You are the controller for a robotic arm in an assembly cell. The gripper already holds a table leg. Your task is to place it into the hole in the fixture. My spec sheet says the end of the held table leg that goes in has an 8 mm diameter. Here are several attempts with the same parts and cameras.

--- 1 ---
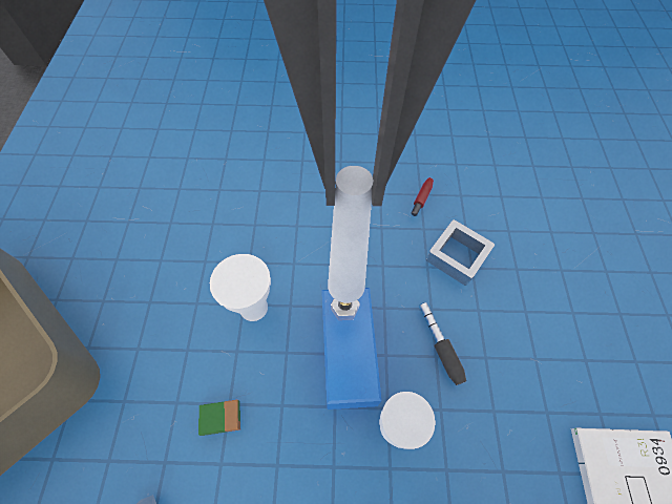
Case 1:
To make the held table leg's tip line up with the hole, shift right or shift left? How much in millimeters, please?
Right, 0.1 mm
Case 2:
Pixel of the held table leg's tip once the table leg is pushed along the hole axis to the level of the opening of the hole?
(345, 304)

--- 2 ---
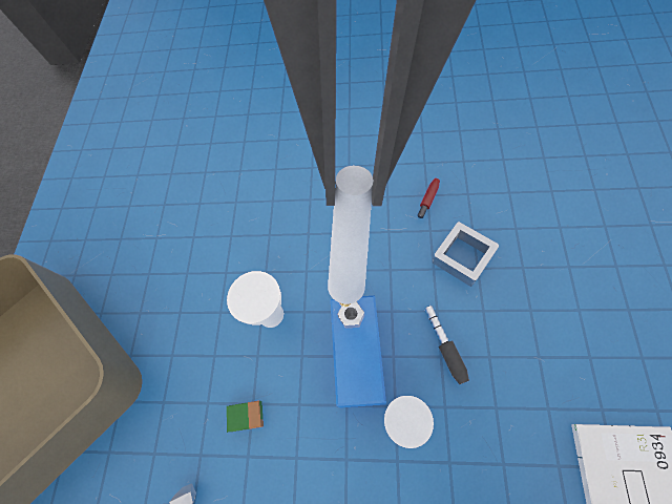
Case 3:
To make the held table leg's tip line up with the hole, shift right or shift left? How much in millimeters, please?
Right, 1.5 mm
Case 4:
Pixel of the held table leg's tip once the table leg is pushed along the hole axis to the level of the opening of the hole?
(348, 313)
